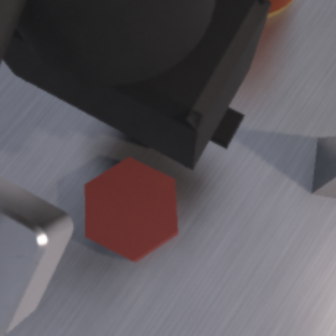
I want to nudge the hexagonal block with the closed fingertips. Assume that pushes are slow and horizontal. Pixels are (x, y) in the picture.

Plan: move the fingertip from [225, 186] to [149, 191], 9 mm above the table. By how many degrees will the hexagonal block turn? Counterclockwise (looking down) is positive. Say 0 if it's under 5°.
33
